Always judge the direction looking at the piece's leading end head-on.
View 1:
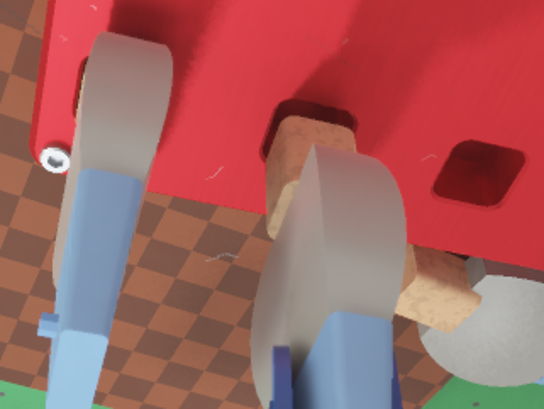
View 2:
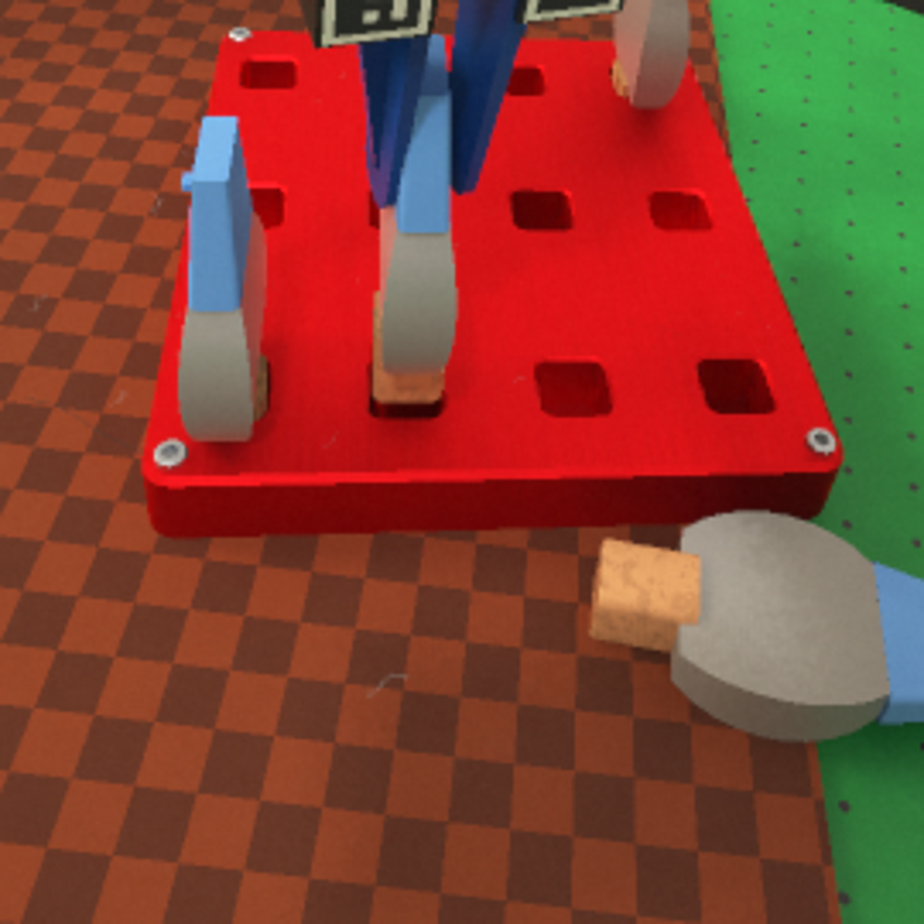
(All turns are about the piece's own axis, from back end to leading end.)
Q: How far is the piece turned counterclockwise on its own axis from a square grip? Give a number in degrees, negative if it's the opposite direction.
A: 15
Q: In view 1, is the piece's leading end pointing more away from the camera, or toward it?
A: Away
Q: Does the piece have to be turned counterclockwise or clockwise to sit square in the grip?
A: Clockwise
